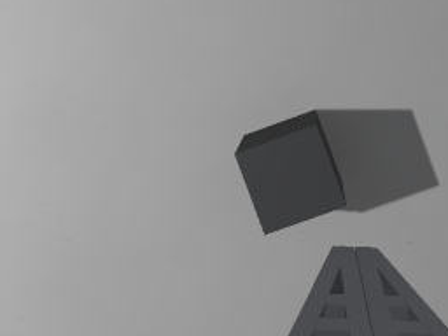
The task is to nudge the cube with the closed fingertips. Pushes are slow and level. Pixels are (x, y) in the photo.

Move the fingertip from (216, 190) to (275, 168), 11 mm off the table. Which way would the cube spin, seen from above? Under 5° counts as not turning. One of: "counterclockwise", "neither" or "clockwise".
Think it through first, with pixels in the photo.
In the photo, it goes mostly right.
The center of mass is at (291, 168). Projected to the push's height, it's at (292, 162).
The push's line passes through the center of mass.
Pushing right, through the center of mass, slides it with almost no turn.
Answer: neither
